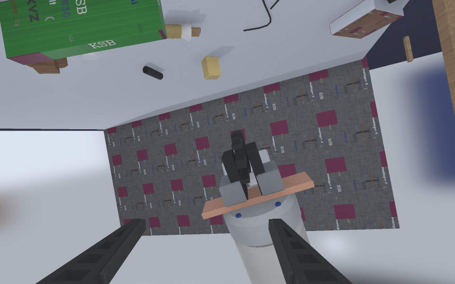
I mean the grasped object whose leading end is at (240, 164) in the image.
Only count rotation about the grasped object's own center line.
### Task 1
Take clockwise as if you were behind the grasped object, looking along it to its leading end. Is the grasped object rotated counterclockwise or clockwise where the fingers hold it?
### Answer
Counterclockwise
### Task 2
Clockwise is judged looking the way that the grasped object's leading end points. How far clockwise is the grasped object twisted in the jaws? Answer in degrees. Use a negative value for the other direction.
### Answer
-6
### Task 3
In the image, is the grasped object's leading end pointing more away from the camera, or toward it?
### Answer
Toward
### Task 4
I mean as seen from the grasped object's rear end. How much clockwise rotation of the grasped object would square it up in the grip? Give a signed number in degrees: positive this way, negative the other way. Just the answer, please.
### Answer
6
